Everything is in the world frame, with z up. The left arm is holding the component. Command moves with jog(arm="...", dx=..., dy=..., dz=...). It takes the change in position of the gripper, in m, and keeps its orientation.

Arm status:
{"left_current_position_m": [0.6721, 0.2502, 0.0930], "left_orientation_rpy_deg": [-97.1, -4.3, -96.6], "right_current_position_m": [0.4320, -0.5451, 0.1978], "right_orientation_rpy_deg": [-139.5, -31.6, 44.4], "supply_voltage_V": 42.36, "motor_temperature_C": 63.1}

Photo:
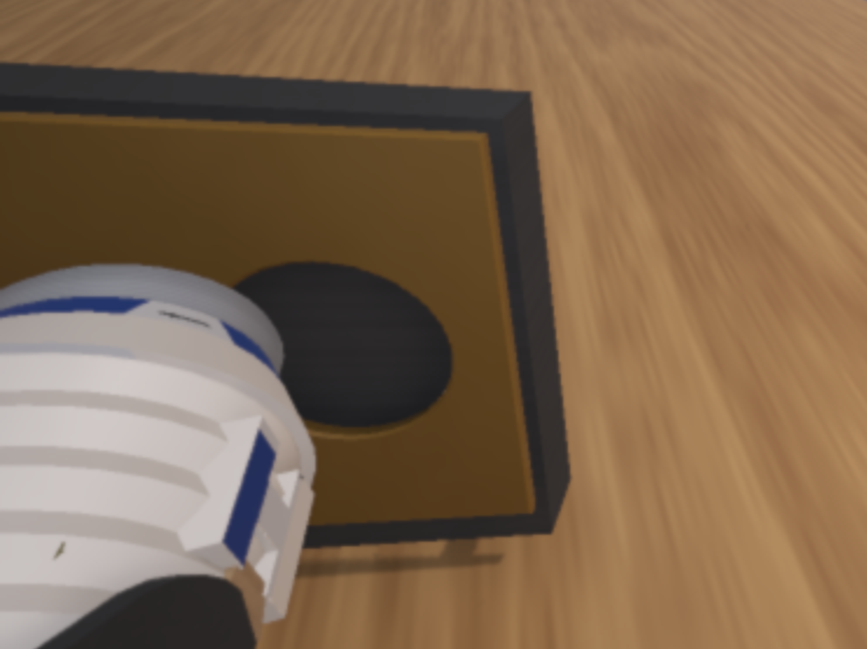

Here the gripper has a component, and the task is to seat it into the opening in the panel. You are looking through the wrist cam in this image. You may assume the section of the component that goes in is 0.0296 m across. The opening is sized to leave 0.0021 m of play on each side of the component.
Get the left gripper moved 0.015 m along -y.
jog(arm="left", dx=0.0000, dy=-0.0150, dz=0.0000)
